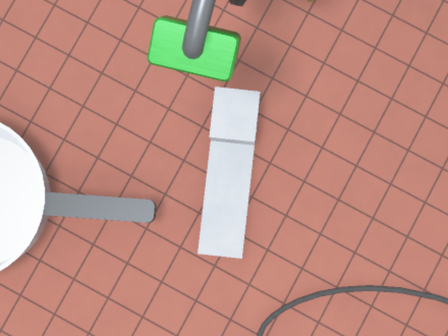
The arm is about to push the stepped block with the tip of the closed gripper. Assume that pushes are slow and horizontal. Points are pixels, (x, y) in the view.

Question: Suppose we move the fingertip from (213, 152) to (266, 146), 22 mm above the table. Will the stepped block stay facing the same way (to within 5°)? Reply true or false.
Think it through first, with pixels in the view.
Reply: In the view, it goes mostly right.
The center of mass is at (231, 150).
The push's line passes through the center of mass.
Pushing right, through the center of mass, slides it with almost no turn.
Answer: true
